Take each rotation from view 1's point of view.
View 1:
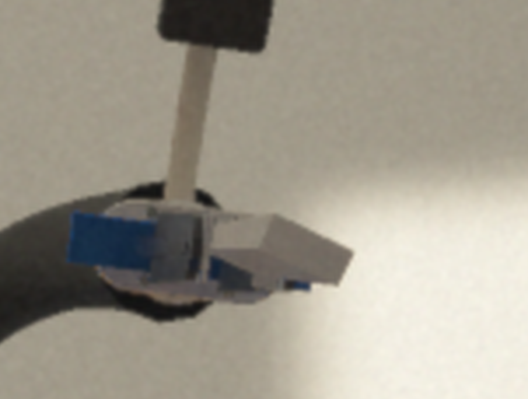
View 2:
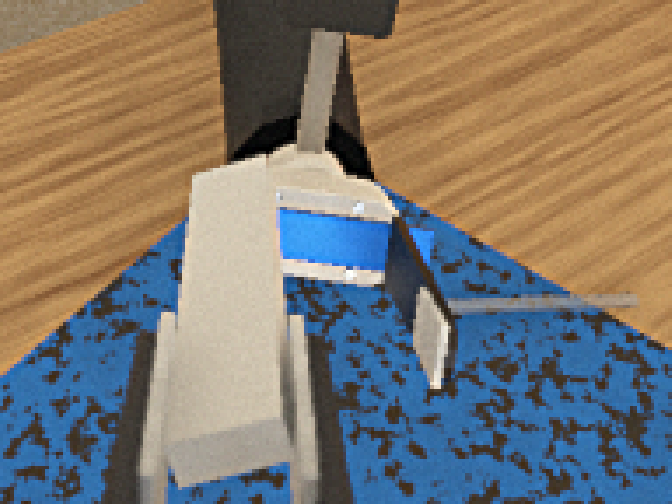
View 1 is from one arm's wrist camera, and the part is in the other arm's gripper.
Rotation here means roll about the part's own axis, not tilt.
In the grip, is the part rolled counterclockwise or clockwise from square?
clockwise

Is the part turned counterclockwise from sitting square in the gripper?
no
